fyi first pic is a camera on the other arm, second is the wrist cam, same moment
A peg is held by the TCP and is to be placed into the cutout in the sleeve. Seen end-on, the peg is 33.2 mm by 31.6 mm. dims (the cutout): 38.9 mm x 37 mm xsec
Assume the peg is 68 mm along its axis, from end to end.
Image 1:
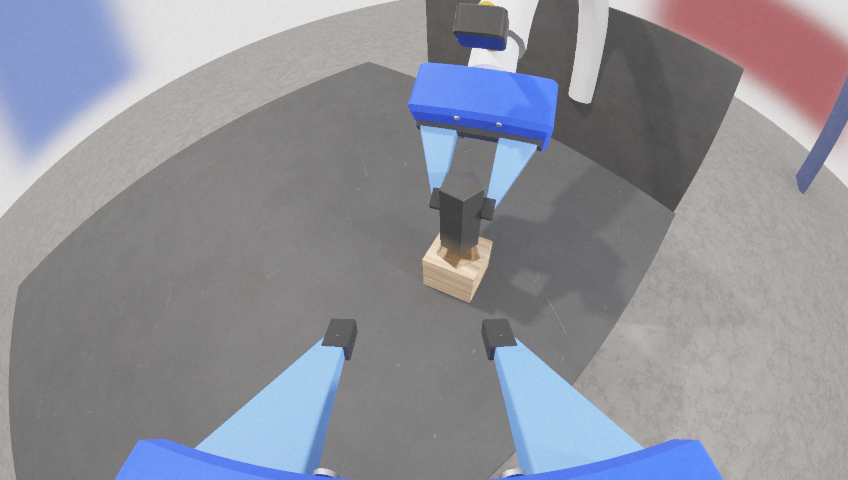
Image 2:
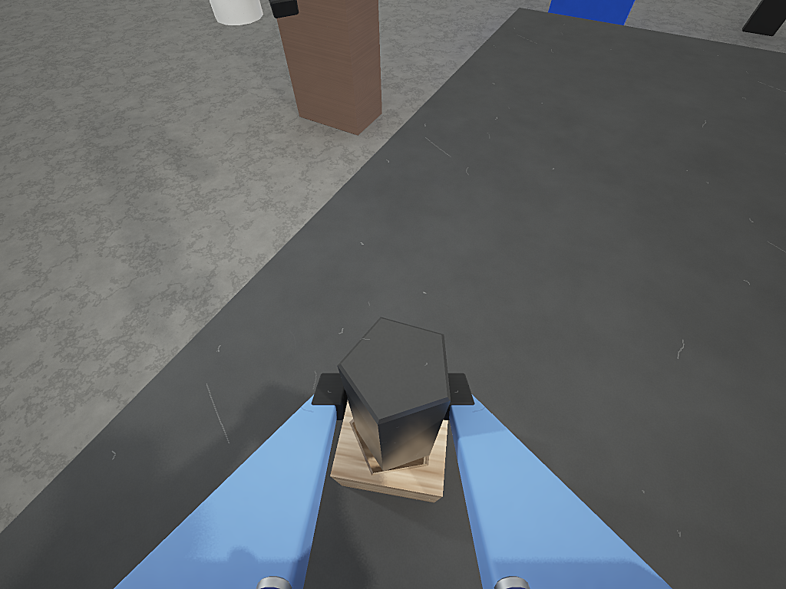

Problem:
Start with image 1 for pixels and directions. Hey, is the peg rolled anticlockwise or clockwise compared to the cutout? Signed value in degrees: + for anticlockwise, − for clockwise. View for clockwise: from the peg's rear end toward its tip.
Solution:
9
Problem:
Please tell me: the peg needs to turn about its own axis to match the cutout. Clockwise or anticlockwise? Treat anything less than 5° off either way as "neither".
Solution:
Clockwise
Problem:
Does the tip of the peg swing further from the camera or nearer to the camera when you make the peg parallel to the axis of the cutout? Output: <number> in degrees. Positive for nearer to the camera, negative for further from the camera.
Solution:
2
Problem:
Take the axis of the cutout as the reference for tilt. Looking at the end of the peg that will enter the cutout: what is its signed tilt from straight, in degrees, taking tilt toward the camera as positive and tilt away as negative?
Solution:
-2°
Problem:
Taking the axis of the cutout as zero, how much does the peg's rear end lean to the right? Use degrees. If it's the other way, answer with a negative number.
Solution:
-1
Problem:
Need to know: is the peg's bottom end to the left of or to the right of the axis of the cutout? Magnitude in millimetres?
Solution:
Left, 0.5 mm
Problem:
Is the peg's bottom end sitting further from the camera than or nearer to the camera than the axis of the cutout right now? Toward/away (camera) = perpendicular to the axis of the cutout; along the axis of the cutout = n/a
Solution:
Further
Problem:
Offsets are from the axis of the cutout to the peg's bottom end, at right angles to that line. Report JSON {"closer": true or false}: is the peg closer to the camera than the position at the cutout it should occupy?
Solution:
{"closer": false}
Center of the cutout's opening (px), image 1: [458, 250]
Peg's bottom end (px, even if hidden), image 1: [458, 240]
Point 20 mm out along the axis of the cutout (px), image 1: [459, 235]
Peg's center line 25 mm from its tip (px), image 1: [459, 221]
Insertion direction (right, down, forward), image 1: [0.04, 0.63, 0.78]
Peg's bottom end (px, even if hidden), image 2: [396, 430]
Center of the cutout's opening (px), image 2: [394, 429]
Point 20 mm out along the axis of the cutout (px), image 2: [393, 418]
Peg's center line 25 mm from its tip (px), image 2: [396, 412]
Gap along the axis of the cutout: 10.6 mm
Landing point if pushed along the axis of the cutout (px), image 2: [396, 435]
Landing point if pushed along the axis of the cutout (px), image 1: [458, 247]
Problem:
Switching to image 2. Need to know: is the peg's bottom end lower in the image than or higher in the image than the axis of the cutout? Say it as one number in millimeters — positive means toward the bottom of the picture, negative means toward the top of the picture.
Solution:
2.7
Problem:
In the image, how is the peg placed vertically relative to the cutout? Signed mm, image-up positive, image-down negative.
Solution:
-2.7 mm
